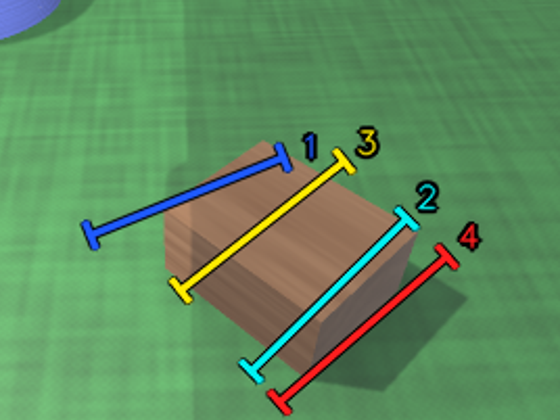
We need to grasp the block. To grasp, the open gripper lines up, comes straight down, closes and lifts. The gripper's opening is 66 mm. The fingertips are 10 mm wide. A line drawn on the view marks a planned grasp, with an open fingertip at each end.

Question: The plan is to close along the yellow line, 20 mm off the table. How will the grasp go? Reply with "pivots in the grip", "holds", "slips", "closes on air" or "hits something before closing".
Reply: holds
